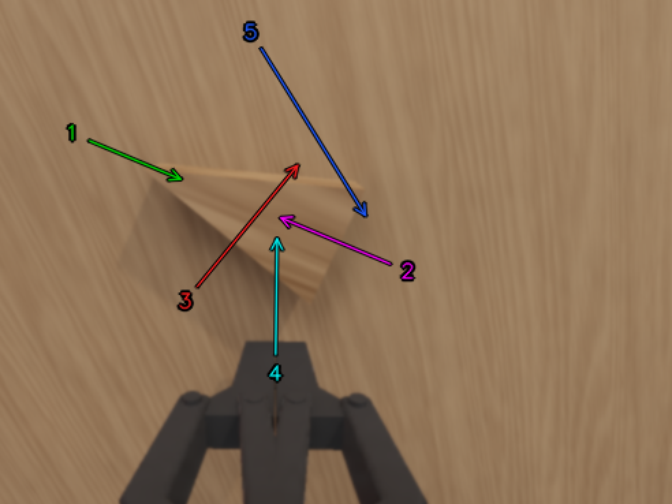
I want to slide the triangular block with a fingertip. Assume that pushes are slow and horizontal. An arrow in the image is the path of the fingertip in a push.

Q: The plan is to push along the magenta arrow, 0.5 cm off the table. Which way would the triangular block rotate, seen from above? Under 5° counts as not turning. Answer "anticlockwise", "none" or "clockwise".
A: none
